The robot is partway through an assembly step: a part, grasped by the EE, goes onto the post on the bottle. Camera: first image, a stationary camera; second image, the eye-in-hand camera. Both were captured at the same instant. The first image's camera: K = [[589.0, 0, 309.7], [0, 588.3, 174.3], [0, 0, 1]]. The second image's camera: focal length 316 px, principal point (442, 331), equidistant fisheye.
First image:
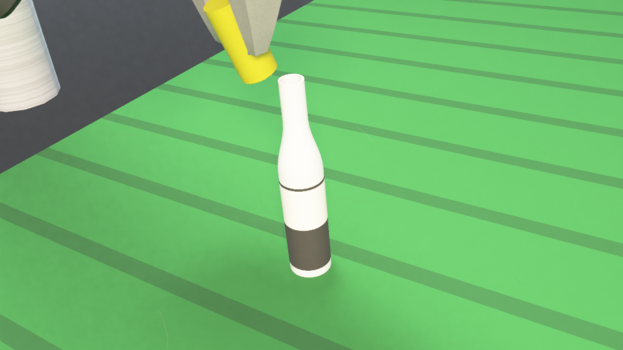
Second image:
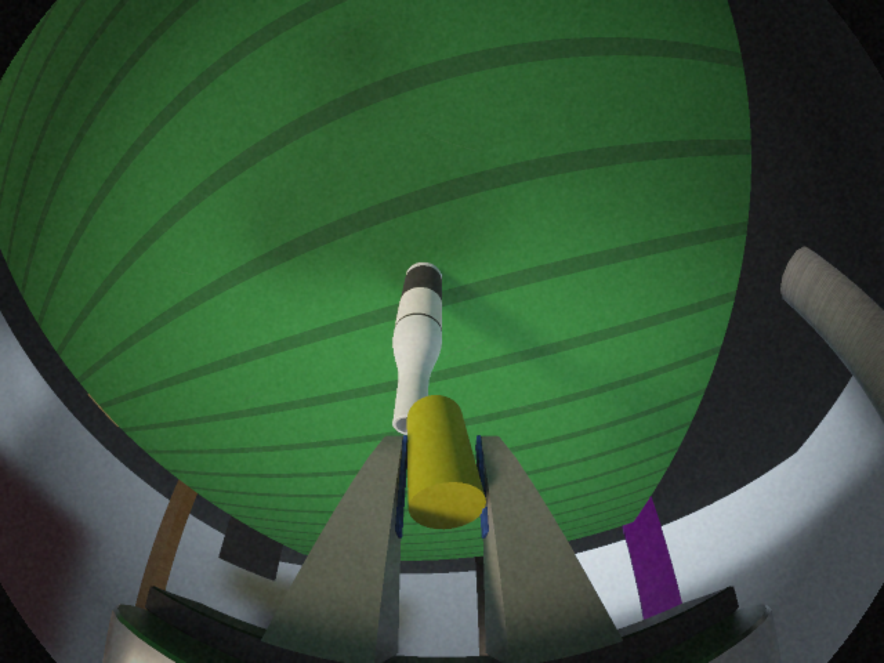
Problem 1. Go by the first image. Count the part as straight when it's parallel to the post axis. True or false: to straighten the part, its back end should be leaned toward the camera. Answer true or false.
false
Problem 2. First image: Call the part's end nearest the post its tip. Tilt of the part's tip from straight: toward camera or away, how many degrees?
Away, 5.6°
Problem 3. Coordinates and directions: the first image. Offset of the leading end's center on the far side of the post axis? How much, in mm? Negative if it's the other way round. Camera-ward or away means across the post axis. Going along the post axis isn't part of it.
1.3
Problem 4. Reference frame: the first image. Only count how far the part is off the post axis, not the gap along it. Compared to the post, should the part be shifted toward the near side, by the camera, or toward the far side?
Toward the near side, 1.3 mm.
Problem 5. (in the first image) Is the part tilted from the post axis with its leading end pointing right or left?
right
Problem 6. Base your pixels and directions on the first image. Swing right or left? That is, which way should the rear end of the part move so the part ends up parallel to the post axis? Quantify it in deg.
17.6° right
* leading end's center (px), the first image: (259, 72)
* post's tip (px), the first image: (290, 79)
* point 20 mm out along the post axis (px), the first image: (285, 29)
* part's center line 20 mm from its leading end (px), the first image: (236, 28)
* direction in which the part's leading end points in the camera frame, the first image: [0.37, 0.71, 0.60]
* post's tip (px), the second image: (409, 425)
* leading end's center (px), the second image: (434, 417)
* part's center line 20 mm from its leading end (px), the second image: (441, 468)
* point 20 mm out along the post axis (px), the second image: (405, 485)
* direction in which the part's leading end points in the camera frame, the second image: [-0.10, -0.33, 0.94]
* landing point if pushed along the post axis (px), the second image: (434, 407)
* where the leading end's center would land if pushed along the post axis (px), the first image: (260, 81)
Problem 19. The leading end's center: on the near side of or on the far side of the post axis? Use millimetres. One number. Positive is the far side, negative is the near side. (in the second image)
-9.4
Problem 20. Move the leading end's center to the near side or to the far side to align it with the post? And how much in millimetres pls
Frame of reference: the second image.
9.4 mm to the far side
